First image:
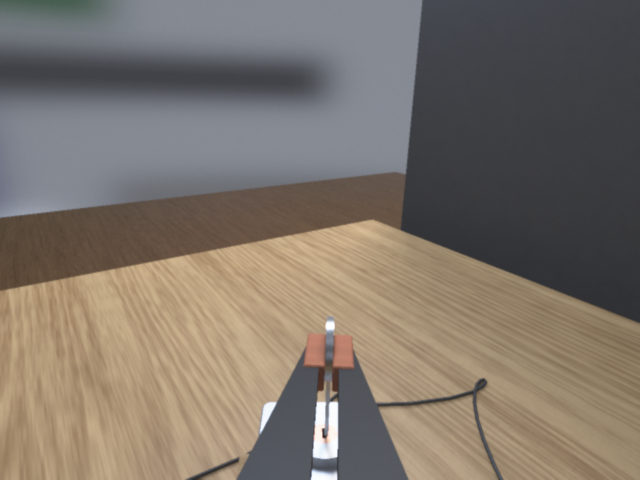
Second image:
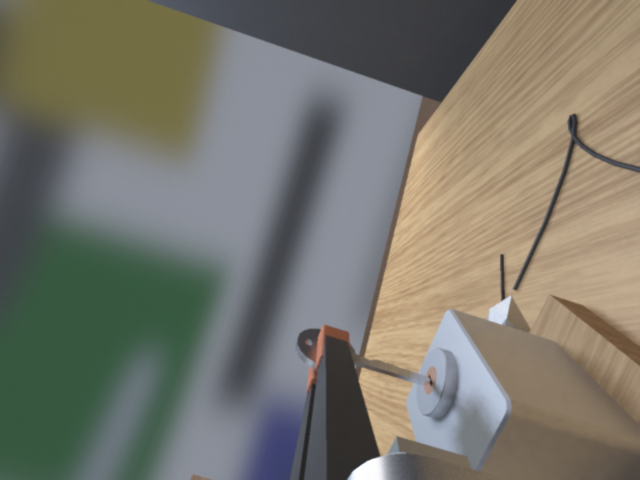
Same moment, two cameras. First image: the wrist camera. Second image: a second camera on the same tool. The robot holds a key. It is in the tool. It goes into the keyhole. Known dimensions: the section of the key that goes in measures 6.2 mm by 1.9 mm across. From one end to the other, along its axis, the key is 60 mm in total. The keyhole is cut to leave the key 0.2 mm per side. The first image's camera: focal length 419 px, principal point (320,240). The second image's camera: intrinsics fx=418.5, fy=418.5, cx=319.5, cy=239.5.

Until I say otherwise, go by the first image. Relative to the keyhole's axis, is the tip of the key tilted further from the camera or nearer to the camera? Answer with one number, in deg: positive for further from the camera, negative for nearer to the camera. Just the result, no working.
0
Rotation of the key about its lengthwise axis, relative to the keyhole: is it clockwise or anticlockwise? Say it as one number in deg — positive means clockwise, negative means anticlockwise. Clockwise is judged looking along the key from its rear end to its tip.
4
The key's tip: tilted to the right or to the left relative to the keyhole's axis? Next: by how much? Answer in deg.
0°
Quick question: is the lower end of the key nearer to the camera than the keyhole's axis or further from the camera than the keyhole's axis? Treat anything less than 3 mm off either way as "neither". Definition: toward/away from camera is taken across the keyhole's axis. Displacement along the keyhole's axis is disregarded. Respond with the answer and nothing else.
neither
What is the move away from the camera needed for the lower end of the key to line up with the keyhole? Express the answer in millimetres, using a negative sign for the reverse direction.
2
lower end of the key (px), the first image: (326,434)
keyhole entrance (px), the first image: (324,433)
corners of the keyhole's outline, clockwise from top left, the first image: (321,427), (326,427), (326,438), (321,438)
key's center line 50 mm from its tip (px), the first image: (329,341)
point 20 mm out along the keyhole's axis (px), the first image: (325,398)
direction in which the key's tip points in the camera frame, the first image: [-0.02, 0.94, 0.34]
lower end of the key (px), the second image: (429,381)
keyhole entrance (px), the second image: (430,380)
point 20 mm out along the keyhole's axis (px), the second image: (387,367)
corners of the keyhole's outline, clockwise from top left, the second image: (429,373), (432,382), (430,387), (427,378)
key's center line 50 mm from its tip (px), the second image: (318,347)
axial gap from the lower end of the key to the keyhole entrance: 2 mm
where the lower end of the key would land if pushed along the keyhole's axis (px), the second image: (432,382)
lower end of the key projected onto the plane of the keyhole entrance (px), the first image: (326,437)
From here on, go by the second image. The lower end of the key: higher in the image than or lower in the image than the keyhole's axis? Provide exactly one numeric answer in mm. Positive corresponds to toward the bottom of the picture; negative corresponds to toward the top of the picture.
0
